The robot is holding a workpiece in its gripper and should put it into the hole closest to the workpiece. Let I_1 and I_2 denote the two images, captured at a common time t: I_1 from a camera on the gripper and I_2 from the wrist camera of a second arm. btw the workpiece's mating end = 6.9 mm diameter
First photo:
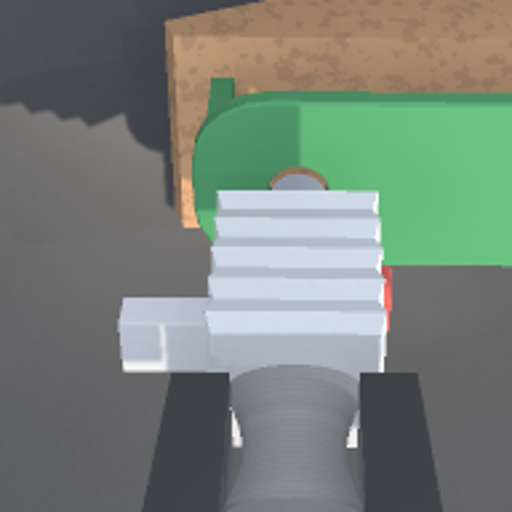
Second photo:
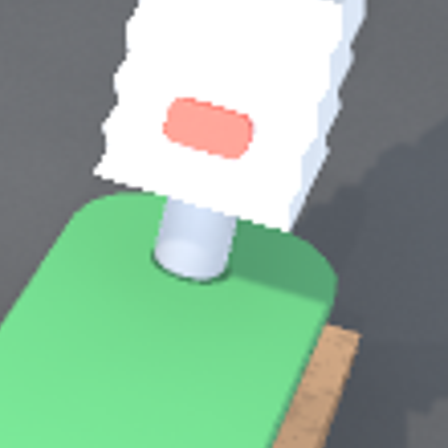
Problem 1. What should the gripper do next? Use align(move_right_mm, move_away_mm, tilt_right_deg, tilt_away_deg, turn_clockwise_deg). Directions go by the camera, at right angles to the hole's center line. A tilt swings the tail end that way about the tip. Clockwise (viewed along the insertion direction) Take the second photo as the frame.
align(0.2, 0.0, 0, 0, 0)

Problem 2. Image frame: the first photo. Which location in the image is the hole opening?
(298, 191)

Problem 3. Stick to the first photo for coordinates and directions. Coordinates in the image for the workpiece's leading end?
(298, 193)

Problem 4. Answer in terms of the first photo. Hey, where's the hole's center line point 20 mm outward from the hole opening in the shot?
(296, 307)

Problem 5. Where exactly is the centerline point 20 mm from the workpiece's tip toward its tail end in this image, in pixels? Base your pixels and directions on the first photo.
(296, 310)

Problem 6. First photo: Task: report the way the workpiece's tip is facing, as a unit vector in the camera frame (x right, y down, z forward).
[0.00, -0.51, 0.86]

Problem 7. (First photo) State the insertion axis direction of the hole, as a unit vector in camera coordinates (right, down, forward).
[0.00, -0.51, 0.86]

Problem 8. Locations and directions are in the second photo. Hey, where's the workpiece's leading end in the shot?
(189, 261)

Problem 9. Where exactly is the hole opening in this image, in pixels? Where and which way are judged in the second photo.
(191, 263)

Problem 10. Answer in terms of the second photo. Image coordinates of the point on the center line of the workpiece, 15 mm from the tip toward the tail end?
(224, 117)

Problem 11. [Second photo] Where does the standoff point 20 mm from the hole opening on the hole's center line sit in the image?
(238, 69)

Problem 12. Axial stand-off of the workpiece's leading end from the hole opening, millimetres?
0.2 mm

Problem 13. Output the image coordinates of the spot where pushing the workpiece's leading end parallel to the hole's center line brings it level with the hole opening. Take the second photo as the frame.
(189, 262)

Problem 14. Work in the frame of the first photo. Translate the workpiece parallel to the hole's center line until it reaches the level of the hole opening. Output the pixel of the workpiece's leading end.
(298, 193)
